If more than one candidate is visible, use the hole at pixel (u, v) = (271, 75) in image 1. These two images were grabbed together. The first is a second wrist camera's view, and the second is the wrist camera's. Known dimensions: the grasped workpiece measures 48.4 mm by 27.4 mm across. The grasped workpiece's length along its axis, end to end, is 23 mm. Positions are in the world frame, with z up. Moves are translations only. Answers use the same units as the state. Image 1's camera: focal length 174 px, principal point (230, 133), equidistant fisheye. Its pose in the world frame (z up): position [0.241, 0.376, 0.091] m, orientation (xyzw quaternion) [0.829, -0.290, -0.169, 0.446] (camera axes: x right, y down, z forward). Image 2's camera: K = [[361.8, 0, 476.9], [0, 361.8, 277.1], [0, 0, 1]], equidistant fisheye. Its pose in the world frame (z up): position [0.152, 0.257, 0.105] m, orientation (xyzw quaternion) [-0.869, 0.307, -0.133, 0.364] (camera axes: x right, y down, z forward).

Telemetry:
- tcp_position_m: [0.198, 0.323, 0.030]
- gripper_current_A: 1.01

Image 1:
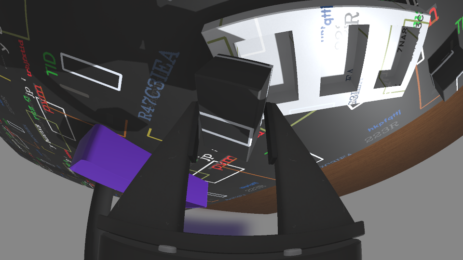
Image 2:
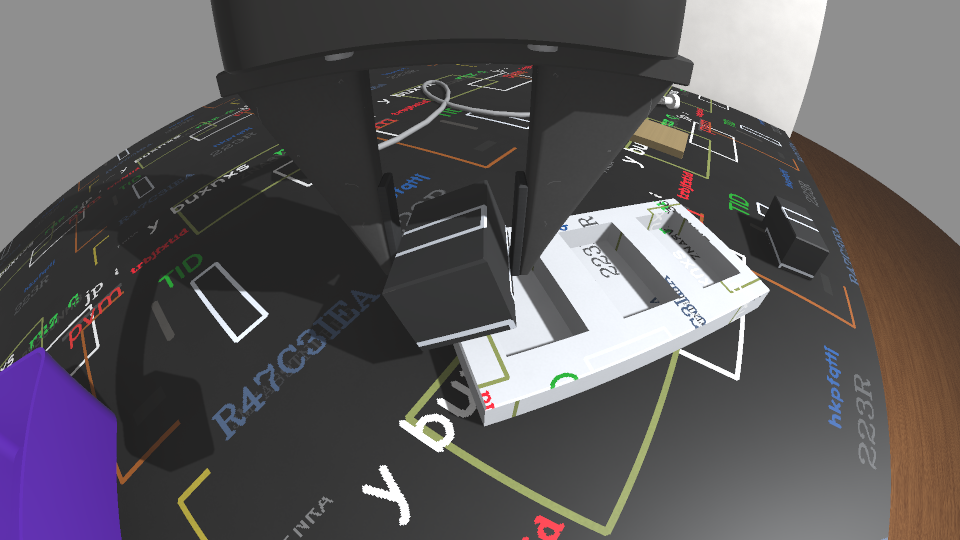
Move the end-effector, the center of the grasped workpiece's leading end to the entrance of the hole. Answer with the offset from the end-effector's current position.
[0.019, -0.004, -0.010]
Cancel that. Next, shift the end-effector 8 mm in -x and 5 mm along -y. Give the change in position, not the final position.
[-0.008, -0.005, 0.000]
